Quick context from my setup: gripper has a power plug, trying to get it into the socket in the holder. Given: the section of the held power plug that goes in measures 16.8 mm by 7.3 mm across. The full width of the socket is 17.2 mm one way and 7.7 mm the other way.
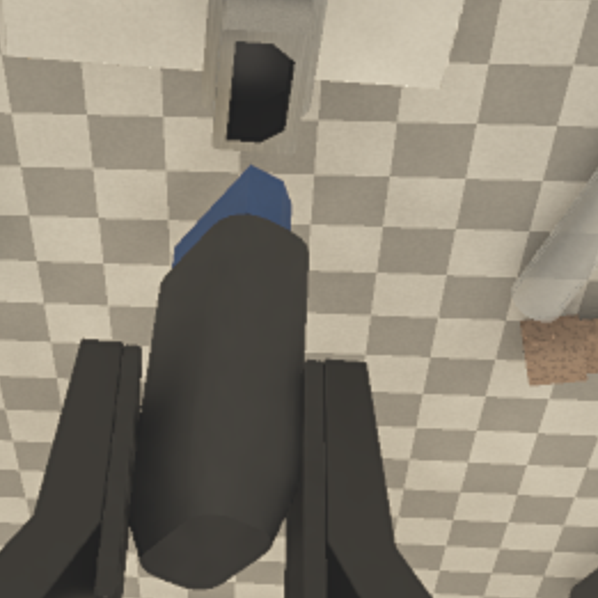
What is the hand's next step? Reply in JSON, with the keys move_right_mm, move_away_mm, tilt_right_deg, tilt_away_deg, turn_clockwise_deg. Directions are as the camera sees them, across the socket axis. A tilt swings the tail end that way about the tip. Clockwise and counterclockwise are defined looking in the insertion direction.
{"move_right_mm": 2.1, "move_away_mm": 0.2, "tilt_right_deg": 2, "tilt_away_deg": 2, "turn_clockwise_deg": -28}
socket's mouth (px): (260, 94)
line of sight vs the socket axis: 42°
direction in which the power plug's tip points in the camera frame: [0.12, -0.71, 0.69]
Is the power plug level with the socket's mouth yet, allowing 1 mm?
no
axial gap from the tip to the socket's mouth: 22 mm
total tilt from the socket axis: 3°
